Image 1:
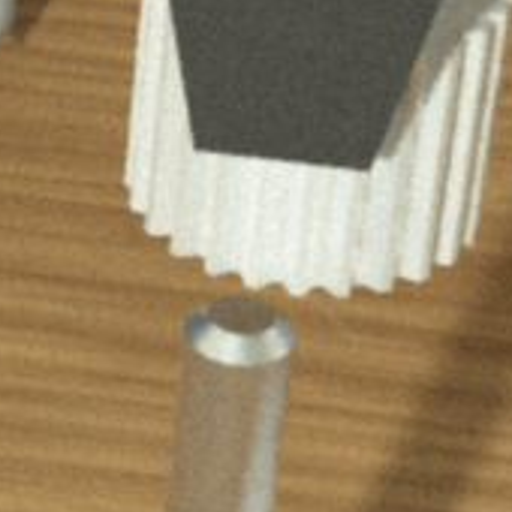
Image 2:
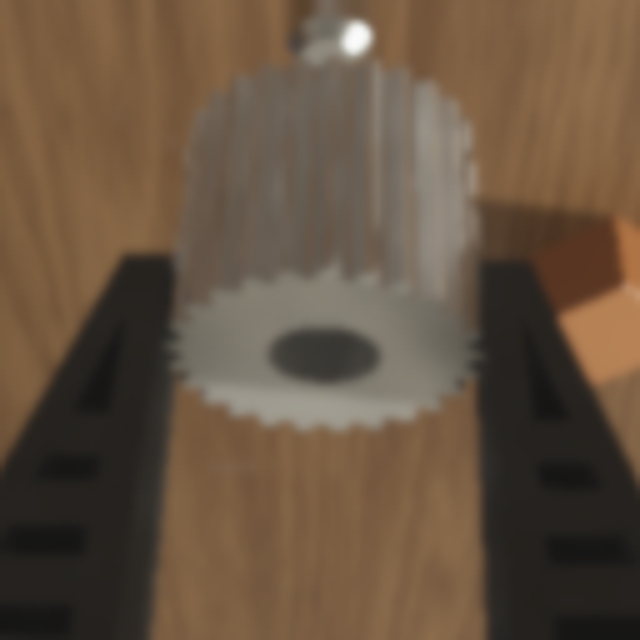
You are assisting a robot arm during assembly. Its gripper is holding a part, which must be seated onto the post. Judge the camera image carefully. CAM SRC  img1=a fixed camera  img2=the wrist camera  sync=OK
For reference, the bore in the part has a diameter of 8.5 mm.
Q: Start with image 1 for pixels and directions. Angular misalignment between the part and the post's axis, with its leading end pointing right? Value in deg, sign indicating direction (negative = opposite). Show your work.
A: Leading end at [302, 194]
10 mm back along its center line: [318, 65]
If it were straight, that would be at [318, 65]
The difference has a component of 0.0 px left
At about 15.58 px/mm, that's 0.0 / 15.58 = 0.0 mm
Its back end leans asin(0.0 / 10) = 0° that way
=> 0

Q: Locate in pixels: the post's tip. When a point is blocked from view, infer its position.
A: [241, 315]

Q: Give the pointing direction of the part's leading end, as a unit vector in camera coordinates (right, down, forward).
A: [-0.04, 0.83, 0.56]

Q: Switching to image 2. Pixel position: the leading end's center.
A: [331, 142]

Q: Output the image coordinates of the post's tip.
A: [327, 56]

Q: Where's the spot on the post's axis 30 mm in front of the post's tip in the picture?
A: [315, 399]

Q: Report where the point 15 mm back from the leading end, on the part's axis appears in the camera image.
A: [325, 320]

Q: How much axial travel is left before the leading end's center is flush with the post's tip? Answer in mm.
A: 10.7 mm

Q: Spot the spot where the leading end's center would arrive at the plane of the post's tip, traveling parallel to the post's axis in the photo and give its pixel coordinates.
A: [334, 35]

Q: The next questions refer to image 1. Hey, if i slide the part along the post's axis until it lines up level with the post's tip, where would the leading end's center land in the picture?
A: [286, 326]
